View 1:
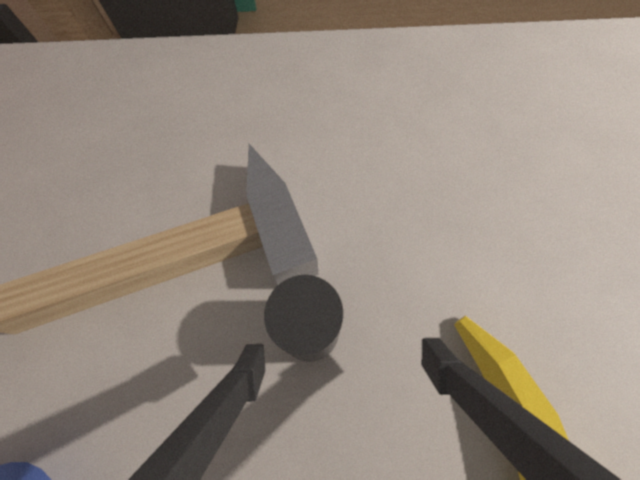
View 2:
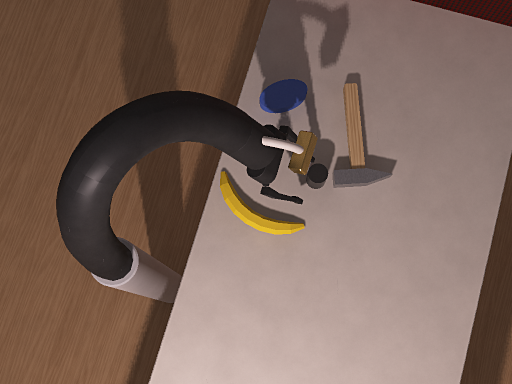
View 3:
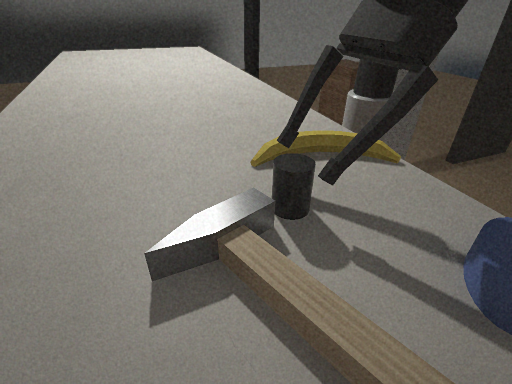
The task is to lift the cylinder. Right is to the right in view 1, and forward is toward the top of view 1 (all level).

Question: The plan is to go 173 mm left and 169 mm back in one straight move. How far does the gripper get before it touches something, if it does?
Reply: All the way
